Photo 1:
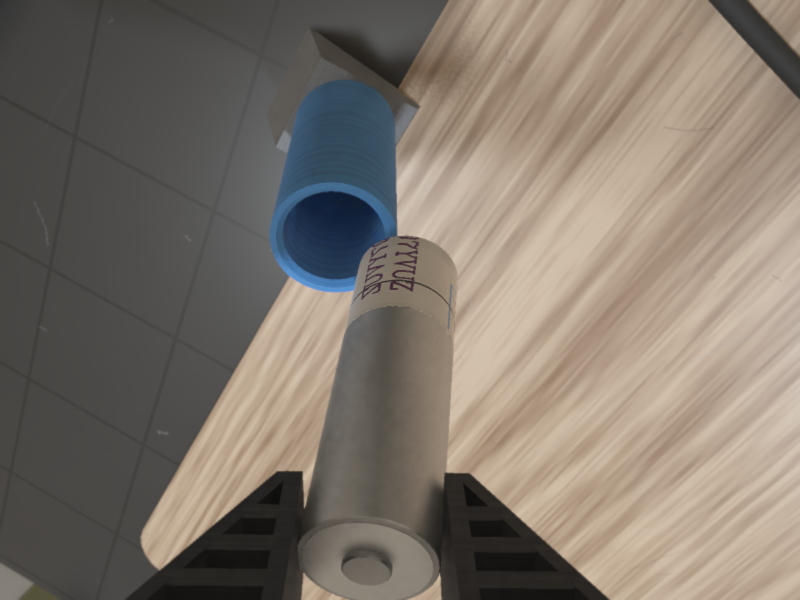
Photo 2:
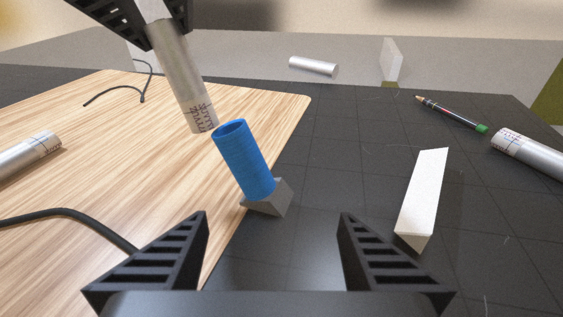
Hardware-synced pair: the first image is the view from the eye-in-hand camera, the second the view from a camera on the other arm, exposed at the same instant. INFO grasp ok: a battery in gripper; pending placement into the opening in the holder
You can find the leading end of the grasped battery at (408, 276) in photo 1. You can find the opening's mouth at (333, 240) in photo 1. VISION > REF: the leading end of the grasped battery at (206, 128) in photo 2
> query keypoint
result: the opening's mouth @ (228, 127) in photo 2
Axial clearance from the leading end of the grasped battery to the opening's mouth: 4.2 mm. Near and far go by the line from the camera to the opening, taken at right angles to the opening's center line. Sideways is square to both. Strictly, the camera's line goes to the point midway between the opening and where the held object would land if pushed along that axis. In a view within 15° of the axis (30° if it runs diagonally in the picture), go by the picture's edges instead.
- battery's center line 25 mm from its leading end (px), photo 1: (396, 355)
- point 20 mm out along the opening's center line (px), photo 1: (327, 294)
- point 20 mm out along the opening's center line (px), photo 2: (214, 102)
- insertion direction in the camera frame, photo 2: [0.36, 0.80, 0.48]
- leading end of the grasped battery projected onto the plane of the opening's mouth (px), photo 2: (209, 132)
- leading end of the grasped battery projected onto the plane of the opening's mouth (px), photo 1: (407, 265)

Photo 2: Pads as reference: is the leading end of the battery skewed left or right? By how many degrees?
6° left

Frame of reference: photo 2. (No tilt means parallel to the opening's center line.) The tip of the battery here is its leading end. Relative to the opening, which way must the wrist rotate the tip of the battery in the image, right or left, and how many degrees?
Right, 6 degrees

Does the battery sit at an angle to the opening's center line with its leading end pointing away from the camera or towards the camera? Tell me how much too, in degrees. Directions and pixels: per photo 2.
1° towards

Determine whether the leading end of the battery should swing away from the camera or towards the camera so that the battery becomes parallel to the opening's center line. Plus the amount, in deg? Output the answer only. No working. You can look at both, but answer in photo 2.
1° away

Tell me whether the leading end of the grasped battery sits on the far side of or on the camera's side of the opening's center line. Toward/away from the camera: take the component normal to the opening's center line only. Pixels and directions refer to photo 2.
far side

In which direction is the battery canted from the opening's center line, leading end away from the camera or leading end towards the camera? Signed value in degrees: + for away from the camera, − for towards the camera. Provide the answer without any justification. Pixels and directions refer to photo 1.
-3

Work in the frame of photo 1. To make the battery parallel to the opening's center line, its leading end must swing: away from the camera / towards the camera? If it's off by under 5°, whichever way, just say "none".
none
